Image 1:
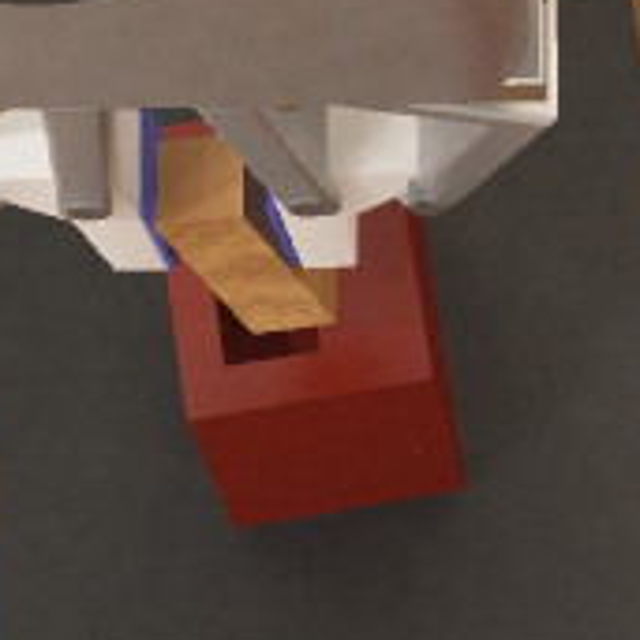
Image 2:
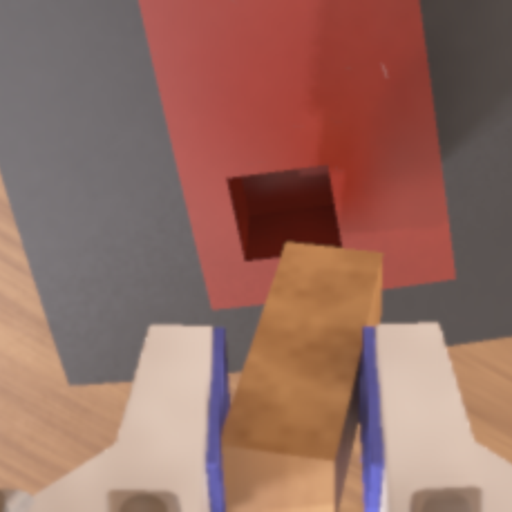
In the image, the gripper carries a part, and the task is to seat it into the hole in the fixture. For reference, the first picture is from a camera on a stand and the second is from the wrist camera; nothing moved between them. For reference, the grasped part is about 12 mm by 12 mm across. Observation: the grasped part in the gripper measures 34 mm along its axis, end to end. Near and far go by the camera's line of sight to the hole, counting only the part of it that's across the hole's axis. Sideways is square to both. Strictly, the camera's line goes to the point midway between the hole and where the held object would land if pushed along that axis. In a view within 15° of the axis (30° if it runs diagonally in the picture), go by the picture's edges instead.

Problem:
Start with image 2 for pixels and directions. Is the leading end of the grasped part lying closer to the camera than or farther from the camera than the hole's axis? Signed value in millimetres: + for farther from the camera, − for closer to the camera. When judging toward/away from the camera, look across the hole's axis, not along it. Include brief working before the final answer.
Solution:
Image 2: tip at (334, 284), hole at (285, 214)
Image 1: tip at (295, 288), hole at (266, 317)
Let g be the gap along the axis, d the offset away from image 2's camera, and s the offset to the right in image 2
s ≈ 6.5 mm
In image 2 it looks 8.5 mm out along the axis: 0.53 g + 0.85 d - 0.03 s = 8.5
In image 1 it looks 2.6 mm out along the axis: 0.54 g - 0.78 d - 0.3 s = 2.6
Solving: g = 12.2 mm, d = 2.6 mm
=> 2.6
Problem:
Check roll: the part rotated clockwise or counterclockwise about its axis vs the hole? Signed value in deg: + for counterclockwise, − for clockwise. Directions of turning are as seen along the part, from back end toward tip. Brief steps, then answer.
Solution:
Across its tip, its midline runs from (286, 278) to (381, 289)
Matched to the hole, that would run from (287, 284) to (381, 283)
So it's rolled about 9° clockwise
=> -9
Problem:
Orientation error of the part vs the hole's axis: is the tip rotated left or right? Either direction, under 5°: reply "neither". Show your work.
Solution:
Tip at (334, 284)
30 mm back along its center line: (284, 463)
If it were straight, that would be at (335, 445)
The difference has a component of 50.2 px left
At about 9.56 px/mm, that's 50.2 / 9.56 = 5.3 mm
Its back end leans asin(5.3 / 30) = 10° that way, so its tip points right
=> Right
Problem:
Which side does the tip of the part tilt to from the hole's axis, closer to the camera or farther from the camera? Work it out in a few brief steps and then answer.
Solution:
If it were straight, the part would be seen about 35° from end-on
It's seen about 42° from end-on
Its back end leans 42 - 35 = 7° farther from the camera, so its tip points closer to the camera
=> Closer
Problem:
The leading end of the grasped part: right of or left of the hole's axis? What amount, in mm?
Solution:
Right, 6.5 mm
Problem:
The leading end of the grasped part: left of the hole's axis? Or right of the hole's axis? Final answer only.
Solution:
Right
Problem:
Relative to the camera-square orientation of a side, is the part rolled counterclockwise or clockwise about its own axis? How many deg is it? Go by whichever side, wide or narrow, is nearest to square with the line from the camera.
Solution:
Counterclockwise, 11°
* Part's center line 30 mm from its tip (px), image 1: (209, 192)
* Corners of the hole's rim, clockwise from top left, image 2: (225, 177), (327, 164), (343, 249), (244, 261)
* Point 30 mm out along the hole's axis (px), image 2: (277, 353)
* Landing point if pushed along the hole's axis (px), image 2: (333, 232)
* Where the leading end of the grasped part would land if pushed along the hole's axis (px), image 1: (312, 333)
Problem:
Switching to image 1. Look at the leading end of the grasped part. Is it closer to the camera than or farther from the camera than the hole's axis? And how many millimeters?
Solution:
Closer, 4.8 mm
